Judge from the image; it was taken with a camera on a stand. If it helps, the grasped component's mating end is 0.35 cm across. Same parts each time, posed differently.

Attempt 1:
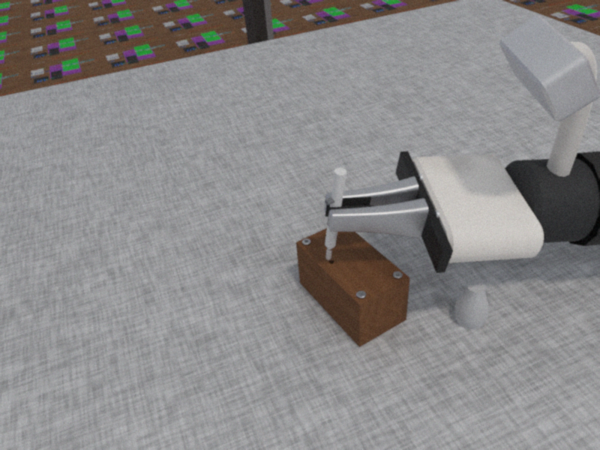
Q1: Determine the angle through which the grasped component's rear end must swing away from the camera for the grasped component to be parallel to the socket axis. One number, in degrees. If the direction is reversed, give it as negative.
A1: +6

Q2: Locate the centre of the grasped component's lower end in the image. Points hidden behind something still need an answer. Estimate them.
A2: (328, 257)

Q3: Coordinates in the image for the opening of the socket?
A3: (331, 261)

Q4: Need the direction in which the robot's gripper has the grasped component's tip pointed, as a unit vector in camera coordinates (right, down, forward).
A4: [-0.06, 0.71, 0.70]

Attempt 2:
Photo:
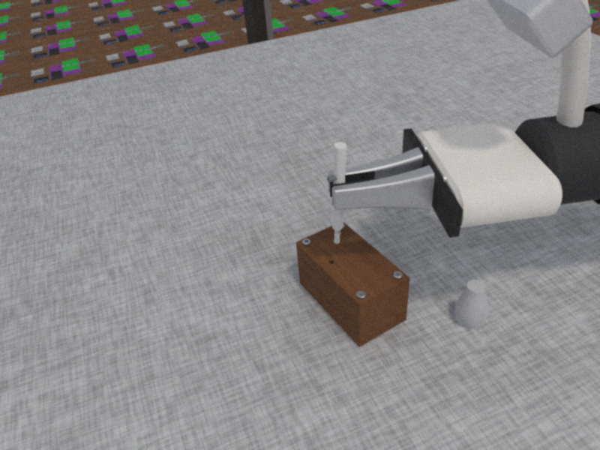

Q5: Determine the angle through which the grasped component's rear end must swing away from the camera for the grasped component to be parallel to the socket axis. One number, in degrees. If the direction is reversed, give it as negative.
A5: +3

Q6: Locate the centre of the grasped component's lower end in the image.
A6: (336, 241)

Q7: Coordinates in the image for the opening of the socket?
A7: (331, 261)

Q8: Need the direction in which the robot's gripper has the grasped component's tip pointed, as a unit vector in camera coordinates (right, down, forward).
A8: [0.02, 0.75, 0.67]

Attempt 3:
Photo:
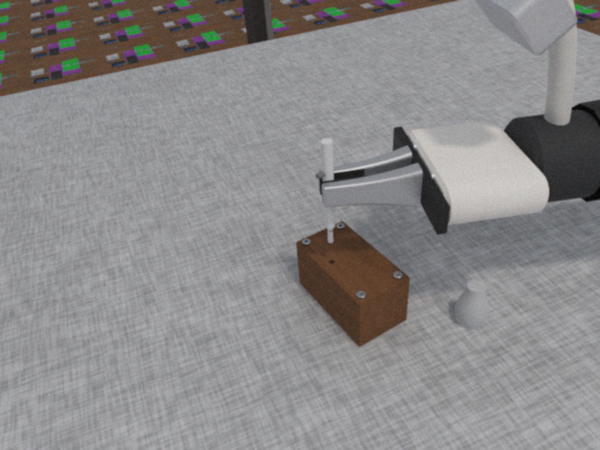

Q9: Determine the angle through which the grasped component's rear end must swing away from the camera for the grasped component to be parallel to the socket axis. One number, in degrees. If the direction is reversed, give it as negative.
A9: 0

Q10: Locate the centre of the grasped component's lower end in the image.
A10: (330, 241)

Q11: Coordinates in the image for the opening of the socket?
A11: (331, 261)

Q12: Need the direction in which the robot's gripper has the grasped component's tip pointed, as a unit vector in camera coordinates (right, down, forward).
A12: [0.07, 0.78, 0.62]

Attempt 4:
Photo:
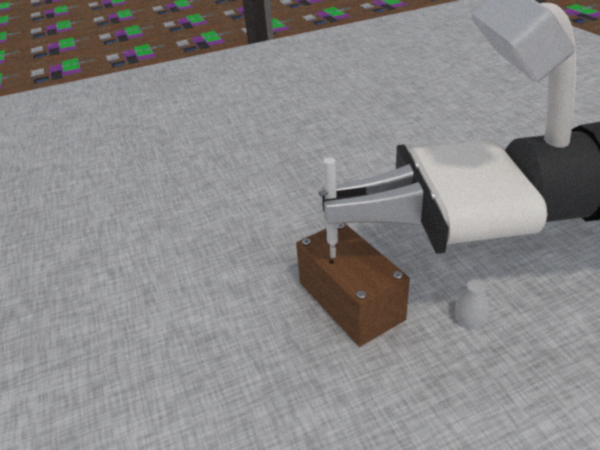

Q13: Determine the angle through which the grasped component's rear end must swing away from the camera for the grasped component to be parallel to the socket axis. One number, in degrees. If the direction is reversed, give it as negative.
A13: 0

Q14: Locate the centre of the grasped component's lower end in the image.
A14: (333, 256)

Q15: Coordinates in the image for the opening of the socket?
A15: (331, 261)

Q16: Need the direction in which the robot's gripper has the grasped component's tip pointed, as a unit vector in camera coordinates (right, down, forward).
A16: [0.07, 0.78, 0.62]

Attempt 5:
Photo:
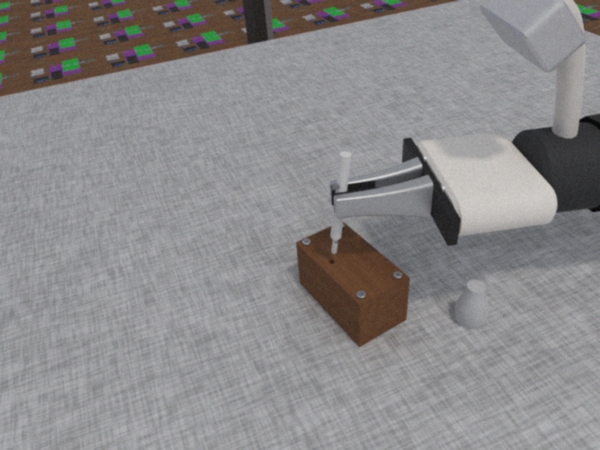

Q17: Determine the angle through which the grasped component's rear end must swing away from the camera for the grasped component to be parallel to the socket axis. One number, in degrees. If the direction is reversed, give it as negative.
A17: -1

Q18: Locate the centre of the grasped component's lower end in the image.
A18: (333, 252)

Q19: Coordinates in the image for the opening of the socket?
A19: (331, 261)

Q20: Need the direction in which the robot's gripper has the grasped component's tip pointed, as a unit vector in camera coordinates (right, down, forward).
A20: [-0.05, 0.79, 0.61]
